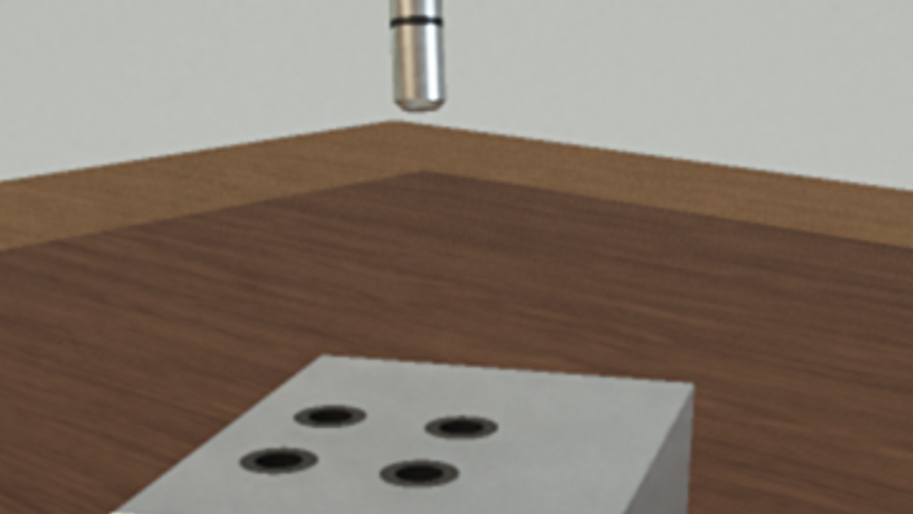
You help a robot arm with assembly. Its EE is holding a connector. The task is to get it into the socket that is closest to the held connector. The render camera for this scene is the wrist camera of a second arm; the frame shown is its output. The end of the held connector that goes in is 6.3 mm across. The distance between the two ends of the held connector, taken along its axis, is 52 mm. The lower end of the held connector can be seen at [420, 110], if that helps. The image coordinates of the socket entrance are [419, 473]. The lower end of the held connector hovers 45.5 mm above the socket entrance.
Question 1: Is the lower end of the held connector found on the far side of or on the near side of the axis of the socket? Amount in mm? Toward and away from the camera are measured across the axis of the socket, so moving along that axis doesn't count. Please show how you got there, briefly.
Tip at [420, 110], socket at [419, 473]
Gap along the axis ≈ 45.5 mm
Pushed straight in, it lands at [429, 471]
Its miss has a component of 1.6 px to the far side
Scale that way ≈ 2.55 px/mm
Offset = 1.6 / 2.55 = 0.6 mm
Answer: far side, 0.6 mm
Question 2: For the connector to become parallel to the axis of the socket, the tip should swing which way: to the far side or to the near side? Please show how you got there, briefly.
If it were straight, the connector would be seen about 82° from end-on
It's seen about 96° from end-on
Its upper end leans 96 - 82 = 14° to the far side, so its tip points to the near side
Answer: far side
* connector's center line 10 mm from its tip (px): [416, 20]
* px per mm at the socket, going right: 7.5
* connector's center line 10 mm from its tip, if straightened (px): [418, 19]
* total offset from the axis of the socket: 1.5 mm
